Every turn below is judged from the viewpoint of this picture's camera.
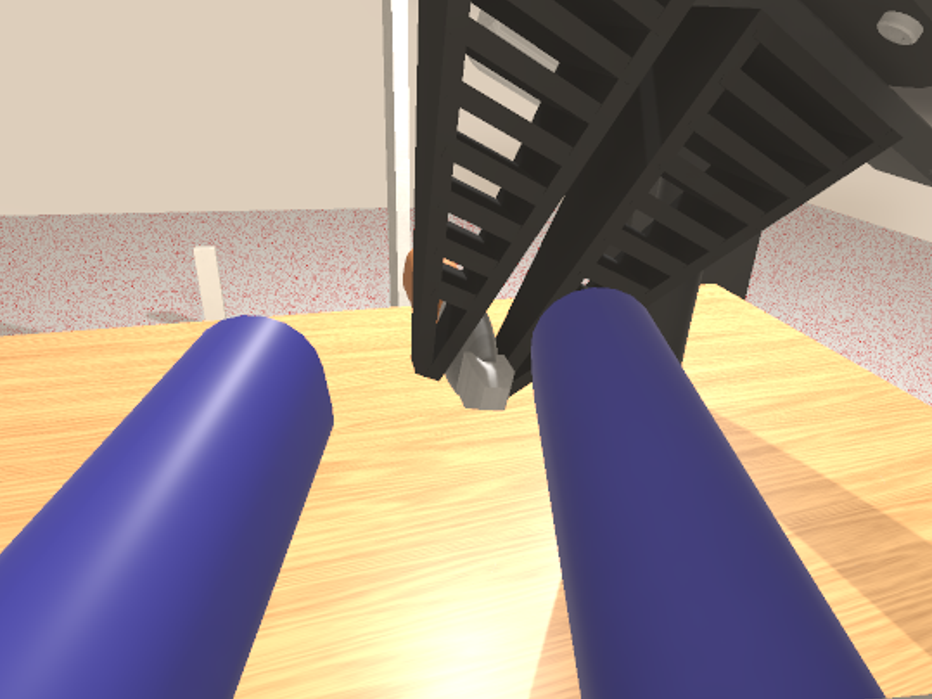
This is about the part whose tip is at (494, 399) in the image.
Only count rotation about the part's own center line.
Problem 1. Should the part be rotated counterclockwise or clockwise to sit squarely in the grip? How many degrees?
16° clockwise

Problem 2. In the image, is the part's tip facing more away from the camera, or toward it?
Toward

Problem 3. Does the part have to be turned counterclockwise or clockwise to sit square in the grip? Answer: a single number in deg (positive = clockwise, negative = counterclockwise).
+16
